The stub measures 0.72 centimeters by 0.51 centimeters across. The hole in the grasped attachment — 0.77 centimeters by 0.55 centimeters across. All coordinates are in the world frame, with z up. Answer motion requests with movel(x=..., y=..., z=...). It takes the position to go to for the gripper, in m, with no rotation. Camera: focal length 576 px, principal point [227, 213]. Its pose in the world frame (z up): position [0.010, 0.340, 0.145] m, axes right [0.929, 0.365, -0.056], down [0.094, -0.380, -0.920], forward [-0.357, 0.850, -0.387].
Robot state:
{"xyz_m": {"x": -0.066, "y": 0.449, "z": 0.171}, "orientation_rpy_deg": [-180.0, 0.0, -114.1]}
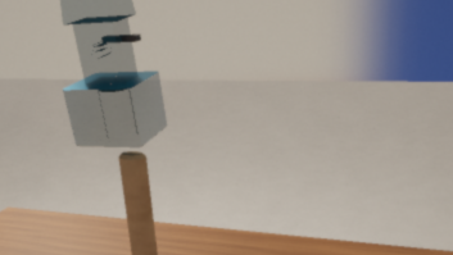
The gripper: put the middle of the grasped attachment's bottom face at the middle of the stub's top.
movel(x=-0.064, y=0.449, z=0.167)
